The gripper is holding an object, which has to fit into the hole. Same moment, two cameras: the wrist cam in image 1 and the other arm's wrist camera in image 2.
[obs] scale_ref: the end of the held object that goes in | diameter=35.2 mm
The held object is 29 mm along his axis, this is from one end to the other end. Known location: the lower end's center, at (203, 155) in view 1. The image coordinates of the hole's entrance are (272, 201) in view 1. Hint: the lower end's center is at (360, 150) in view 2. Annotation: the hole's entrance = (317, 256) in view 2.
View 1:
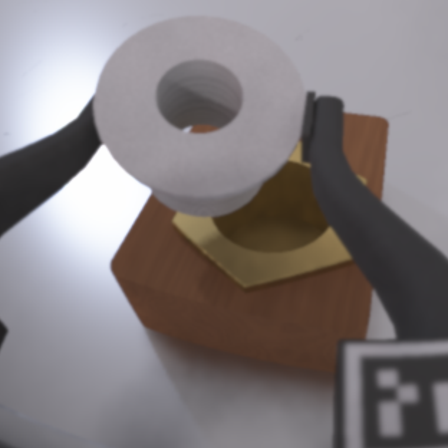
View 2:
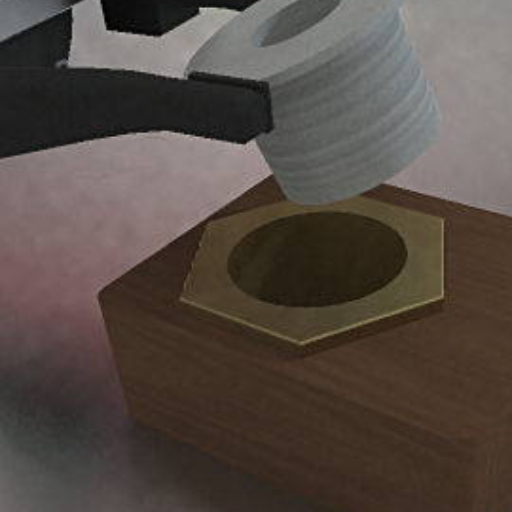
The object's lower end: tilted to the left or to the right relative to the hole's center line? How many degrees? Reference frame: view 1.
Left, 4 deg
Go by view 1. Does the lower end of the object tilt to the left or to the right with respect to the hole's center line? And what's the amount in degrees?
Left, 4 deg
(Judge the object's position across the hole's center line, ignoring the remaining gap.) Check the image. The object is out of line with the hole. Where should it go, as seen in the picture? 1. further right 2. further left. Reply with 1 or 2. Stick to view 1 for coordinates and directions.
1
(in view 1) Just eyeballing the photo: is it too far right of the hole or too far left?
It's too far left.
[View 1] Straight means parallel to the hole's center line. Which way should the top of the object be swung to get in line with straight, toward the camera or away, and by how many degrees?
Away from the camera, 21°
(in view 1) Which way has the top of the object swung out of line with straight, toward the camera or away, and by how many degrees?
Toward the camera, 21°
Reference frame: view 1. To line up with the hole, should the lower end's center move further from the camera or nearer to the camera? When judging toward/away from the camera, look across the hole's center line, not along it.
Nearer
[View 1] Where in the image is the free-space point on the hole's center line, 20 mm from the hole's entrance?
(268, 149)
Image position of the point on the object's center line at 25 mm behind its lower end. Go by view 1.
(199, 105)
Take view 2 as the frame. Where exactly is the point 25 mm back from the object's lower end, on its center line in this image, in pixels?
(305, 38)
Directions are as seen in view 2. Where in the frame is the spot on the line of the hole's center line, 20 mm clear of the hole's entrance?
(308, 163)
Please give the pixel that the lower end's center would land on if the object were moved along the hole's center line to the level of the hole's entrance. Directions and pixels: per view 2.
(364, 214)
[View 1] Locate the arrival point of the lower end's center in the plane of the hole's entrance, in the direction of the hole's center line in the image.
(210, 192)
